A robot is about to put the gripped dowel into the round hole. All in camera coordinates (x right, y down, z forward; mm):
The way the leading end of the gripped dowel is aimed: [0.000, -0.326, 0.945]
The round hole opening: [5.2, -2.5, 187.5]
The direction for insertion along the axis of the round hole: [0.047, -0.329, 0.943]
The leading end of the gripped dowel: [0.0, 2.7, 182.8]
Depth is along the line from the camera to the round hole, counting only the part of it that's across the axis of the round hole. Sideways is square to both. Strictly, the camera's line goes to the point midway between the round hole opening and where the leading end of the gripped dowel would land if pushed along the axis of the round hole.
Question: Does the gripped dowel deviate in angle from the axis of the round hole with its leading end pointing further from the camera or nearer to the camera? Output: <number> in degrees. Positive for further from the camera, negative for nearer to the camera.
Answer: 0
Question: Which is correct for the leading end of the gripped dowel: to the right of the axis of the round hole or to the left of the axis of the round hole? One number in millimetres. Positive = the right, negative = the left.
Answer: -5
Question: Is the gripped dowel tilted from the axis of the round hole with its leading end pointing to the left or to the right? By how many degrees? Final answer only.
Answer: left, 3°
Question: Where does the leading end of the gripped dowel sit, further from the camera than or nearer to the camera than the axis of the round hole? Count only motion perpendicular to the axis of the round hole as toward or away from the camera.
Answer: further
